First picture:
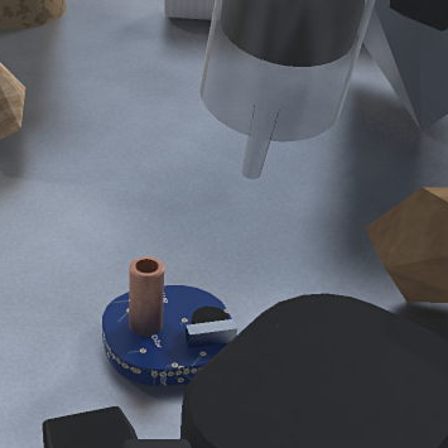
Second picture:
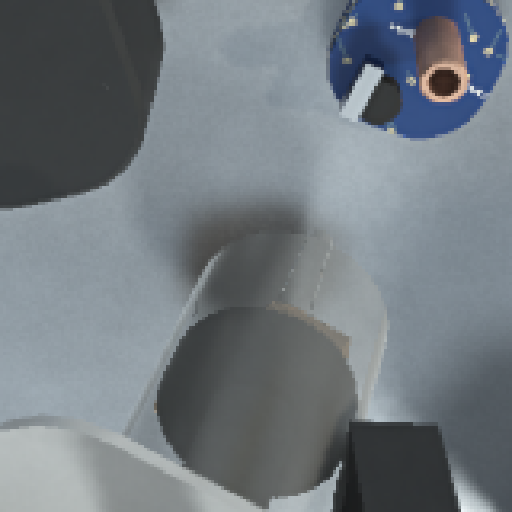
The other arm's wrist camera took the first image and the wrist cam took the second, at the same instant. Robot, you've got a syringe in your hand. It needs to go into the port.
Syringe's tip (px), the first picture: [251, 172]
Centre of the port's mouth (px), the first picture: [147, 266]
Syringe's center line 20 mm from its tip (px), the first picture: [272, 84]
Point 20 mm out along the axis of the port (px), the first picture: [148, 184]
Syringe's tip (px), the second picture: [319, 240]
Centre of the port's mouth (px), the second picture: [443, 82]
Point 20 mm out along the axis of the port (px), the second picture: [455, 149]
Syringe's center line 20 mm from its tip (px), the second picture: [286, 326]
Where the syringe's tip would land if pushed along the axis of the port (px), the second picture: [320, 136]
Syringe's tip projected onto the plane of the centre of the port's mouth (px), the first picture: [240, 295]
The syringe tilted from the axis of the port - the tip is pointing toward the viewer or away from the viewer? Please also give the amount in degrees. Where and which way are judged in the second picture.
3 degrees away
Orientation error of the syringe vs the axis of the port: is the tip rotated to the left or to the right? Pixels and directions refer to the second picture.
Right
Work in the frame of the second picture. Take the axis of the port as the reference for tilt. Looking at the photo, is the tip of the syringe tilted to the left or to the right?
To the right.
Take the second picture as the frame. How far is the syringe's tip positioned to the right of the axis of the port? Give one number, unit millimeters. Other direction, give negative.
-18.6
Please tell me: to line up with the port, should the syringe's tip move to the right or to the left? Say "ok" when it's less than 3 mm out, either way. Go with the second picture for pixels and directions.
Right
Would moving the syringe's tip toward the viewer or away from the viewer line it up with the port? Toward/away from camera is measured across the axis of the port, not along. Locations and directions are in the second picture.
Toward
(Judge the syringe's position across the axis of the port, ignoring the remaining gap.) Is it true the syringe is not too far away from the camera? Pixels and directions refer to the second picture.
No
